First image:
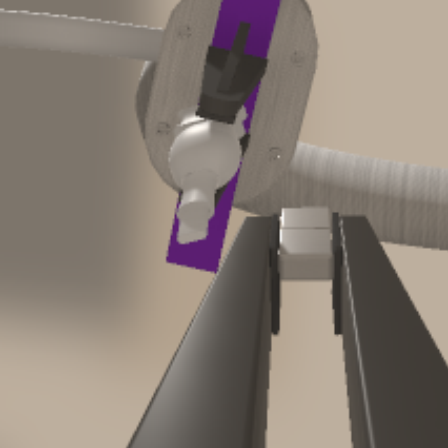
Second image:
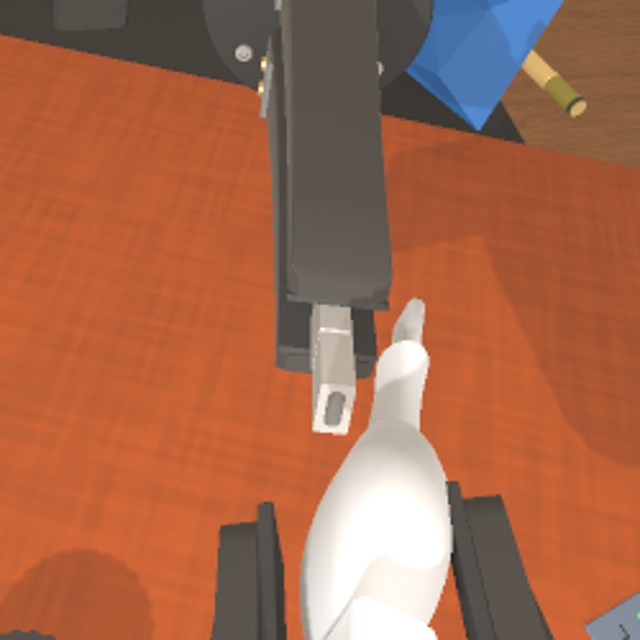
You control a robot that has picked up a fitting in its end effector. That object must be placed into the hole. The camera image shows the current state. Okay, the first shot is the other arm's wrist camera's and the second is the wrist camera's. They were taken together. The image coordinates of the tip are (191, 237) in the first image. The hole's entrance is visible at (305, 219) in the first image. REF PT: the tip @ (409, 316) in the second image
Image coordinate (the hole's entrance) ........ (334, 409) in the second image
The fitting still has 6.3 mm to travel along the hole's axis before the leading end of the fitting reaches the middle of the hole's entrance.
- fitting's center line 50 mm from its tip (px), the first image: (209, 130)
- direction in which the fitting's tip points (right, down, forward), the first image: [0.09, 0.55, -0.83]
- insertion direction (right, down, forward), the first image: [0.08, 0.37, -0.93]
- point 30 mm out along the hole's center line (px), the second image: (343, 600)
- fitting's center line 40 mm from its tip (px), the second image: (371, 580)
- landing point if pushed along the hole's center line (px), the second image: (404, 284)
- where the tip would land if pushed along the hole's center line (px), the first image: (188, 249)
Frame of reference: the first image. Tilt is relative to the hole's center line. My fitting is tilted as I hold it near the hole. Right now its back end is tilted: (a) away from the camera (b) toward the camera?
b
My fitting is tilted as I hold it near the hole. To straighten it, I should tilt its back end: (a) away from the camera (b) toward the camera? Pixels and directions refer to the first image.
a
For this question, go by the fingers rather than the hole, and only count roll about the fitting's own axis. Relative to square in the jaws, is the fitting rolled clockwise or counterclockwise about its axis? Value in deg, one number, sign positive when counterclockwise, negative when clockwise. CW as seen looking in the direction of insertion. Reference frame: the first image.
-30
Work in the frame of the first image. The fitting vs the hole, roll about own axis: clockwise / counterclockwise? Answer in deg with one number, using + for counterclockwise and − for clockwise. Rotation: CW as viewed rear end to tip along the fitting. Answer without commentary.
-15
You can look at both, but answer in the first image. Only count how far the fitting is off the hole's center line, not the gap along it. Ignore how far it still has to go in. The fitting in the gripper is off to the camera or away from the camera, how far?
Away from the camera, 10.7 mm.
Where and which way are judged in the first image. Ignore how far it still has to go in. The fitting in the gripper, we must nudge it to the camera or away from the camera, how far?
To the camera, 10.7 mm.
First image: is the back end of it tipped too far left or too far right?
left
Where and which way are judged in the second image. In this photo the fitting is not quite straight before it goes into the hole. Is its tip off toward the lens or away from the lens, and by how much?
Away from the lens, 4°
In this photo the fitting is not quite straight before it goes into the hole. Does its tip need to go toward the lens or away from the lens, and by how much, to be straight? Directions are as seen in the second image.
Toward the lens, 4°
